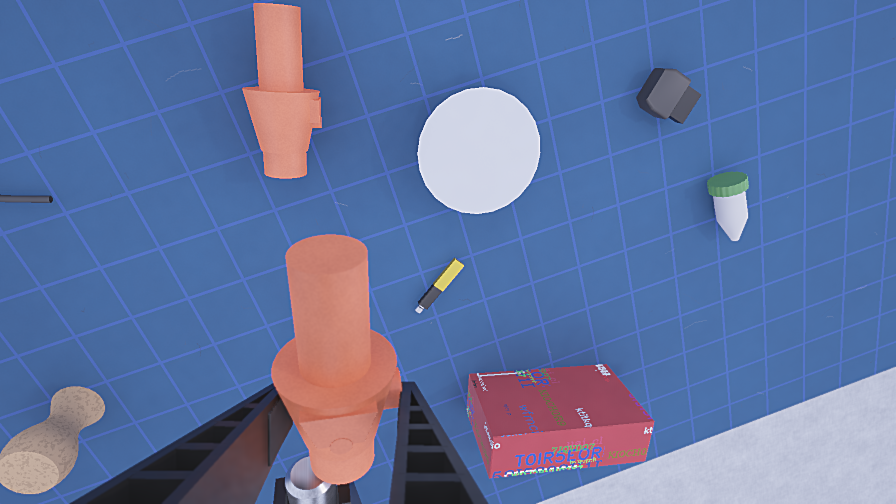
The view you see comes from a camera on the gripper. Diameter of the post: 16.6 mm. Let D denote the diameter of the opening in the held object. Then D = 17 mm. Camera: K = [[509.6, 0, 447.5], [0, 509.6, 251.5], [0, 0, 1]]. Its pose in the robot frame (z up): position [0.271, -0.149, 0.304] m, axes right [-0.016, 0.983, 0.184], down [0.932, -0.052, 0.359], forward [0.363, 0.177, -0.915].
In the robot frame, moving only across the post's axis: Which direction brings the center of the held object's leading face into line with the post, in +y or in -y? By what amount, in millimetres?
-y, 11.3 mm

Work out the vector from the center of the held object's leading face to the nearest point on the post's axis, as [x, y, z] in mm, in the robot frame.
[0.9, -11.3, 3.6]

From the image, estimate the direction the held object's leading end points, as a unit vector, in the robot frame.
[0.99, -0.01, -0.15]

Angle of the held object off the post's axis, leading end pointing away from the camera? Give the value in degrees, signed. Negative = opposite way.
-5

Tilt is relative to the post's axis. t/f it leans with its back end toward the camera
false

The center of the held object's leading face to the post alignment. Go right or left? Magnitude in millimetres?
left, 11.7 mm

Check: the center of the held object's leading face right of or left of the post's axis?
right

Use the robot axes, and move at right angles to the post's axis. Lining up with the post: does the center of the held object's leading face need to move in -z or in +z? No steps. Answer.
+z

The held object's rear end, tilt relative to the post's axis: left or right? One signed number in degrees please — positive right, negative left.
+1

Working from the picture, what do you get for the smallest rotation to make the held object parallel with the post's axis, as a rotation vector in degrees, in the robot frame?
[0, 5, 0]

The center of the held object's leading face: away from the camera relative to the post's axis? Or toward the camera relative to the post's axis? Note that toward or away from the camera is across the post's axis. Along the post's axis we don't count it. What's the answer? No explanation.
away

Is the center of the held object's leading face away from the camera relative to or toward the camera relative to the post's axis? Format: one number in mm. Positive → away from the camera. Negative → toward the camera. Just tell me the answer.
+2.2
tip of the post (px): (309, 472)
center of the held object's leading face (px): (342, 457)
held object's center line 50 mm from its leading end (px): (334, 346)
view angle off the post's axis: 33°
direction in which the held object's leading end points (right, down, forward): [-0.05, 0.87, 0.49]
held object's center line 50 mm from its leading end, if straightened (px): (332, 356)
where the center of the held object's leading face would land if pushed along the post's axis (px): (342, 458)
